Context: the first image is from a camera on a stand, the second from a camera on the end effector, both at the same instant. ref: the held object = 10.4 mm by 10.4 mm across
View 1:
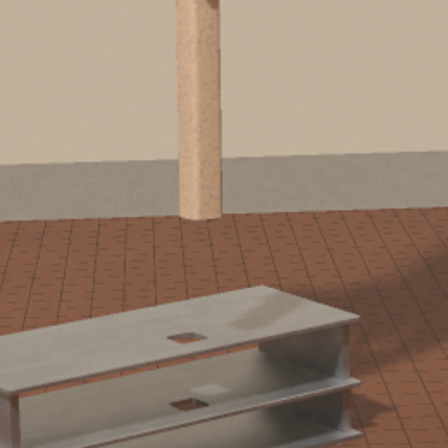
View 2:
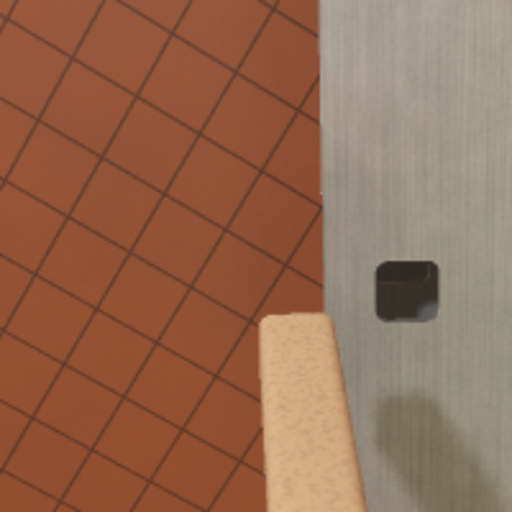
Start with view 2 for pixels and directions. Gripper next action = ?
Swing the held object's tail end 3° left and 3° towards the camera, pivoting on its tip. Shift the held object 17 mm right and 7 mm away from the camera. Then guide it straight in.
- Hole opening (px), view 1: [187, 337]
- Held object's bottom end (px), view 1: [201, 218]
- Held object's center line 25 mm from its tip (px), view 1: [199, 135]
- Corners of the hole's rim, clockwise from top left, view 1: [163, 337], [191, 331], [210, 338], [182, 344]
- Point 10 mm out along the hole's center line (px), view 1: [186, 306]
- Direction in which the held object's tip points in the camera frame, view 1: [0.02, 0.99, 0.11]
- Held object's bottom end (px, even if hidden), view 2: [297, 347]
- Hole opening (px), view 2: [407, 291]
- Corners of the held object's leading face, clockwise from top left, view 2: [262, 316], [331, 315], [331, 378], [263, 380]
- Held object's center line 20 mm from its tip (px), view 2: [303, 408]
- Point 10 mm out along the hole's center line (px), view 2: [411, 310]
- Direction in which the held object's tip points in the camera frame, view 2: [-0.07, -0.40, 0.91]
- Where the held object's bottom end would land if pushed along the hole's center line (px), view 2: [299, 262]
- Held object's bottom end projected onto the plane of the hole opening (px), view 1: [204, 352]
